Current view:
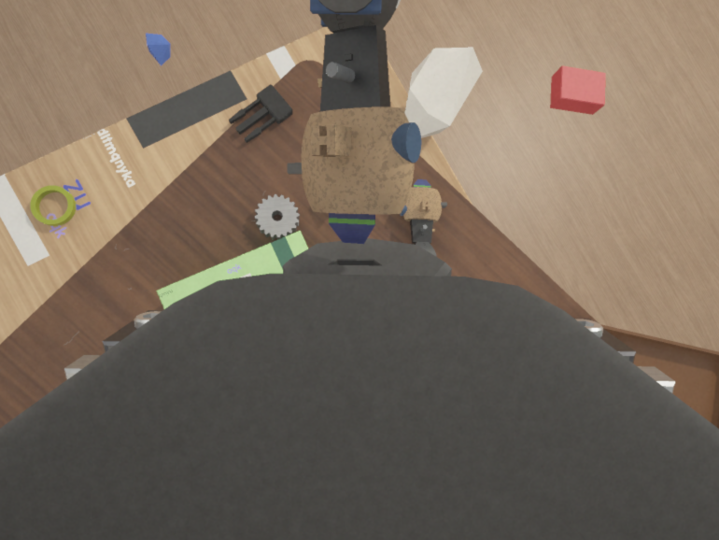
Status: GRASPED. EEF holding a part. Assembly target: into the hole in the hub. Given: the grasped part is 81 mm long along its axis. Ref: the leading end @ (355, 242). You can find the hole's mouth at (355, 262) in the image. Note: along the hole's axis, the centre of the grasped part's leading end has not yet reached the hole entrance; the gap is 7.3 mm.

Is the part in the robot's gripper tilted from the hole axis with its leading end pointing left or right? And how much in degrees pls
0°

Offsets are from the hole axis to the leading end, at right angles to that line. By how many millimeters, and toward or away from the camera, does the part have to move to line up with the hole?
5.2 mm away from the camera.

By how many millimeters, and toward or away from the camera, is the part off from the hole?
5.2 mm toward the camera.

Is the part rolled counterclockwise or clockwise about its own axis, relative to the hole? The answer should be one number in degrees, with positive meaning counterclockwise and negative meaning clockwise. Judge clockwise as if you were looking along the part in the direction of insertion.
-29

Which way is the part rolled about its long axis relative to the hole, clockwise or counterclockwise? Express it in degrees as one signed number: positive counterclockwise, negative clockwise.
-29

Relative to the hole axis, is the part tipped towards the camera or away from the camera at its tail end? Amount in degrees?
Away, 10°

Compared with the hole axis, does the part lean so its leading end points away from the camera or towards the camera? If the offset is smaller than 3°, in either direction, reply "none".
Towards

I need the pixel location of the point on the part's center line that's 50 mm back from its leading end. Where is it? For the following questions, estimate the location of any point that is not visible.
(354, 35)

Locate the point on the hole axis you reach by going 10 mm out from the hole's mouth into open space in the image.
(355, 227)

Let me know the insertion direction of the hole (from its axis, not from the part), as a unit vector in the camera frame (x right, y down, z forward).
[-0.01, 0.91, 0.42]

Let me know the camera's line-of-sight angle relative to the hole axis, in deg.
70°

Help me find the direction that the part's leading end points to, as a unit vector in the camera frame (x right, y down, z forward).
[0.00, 0.97, 0.25]

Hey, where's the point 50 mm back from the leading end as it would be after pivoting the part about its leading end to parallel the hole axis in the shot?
(356, 27)

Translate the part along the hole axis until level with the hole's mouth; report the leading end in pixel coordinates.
(354, 268)
